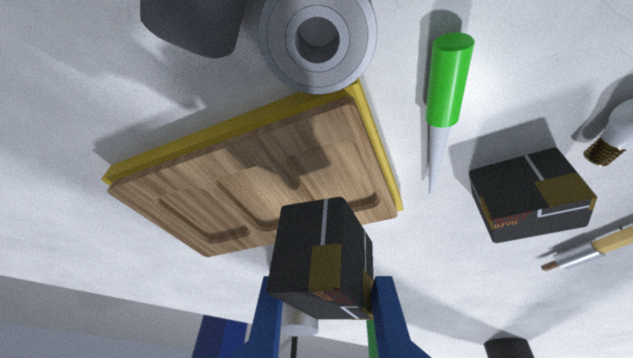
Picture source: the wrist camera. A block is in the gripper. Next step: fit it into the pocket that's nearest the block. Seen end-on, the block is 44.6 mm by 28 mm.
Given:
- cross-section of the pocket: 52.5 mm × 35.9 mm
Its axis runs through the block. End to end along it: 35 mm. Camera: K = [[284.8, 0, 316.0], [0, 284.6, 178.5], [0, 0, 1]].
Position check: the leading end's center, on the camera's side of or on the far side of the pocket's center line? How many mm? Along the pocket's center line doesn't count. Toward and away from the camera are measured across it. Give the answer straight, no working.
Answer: Camera's side, 6 mm

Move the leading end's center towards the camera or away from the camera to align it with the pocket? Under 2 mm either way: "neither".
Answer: Away

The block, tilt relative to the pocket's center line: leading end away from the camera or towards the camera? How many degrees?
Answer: Towards, 6.2°

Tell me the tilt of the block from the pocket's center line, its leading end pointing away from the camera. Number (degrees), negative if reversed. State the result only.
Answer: -6.2

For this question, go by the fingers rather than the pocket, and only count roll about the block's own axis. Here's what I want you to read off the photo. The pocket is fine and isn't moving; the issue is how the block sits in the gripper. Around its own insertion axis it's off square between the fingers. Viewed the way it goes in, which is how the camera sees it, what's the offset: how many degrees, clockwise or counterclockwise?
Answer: 23.7 degrees counterclockwise

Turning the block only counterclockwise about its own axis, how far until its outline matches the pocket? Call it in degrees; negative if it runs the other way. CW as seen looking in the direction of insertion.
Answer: +0.5

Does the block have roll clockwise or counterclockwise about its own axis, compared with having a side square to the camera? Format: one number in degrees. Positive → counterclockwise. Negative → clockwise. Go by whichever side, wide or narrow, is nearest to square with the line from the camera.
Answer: +23.1

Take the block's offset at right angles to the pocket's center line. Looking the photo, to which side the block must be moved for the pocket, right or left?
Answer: Right

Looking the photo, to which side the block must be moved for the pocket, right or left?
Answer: Right

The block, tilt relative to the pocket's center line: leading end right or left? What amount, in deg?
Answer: Right, 3.6°

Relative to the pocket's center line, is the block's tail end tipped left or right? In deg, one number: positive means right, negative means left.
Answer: -3.6
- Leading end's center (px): (330, 225)
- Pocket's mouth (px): (334, 184)
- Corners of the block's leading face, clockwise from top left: (282, 205), (342, 196), (371, 241), (321, 246)
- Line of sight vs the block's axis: 63.1°
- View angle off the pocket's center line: 48.6°
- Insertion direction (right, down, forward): [0.03, -0.74, 0.67]
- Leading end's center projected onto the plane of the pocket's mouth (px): (330, 177)
